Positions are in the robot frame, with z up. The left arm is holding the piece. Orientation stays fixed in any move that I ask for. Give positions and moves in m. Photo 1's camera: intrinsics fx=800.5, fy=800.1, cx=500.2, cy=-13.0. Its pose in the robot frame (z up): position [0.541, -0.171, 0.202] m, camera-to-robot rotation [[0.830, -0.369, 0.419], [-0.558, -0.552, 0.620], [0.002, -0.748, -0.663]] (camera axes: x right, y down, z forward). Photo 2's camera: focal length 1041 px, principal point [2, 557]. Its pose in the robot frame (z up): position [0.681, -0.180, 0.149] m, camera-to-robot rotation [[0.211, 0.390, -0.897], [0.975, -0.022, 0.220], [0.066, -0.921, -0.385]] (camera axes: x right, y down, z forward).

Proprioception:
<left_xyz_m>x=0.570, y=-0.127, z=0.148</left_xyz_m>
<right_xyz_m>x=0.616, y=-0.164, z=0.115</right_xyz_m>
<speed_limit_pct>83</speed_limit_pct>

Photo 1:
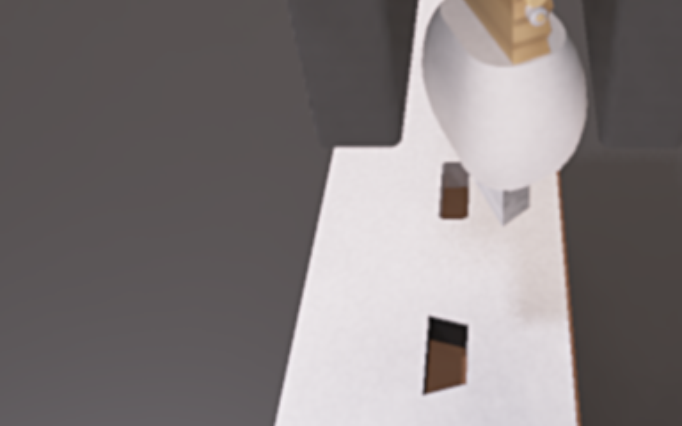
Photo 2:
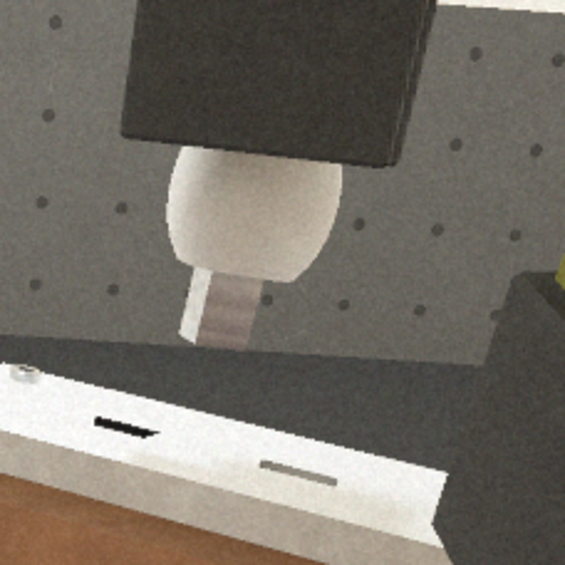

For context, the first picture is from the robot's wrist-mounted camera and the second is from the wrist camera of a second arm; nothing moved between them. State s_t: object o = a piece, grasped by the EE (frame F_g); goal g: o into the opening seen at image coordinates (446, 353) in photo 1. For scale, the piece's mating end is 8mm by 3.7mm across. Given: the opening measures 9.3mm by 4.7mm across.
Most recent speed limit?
83%

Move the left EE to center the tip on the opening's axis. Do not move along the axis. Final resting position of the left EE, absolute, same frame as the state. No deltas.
x=0.560, y=-0.132, z=0.149
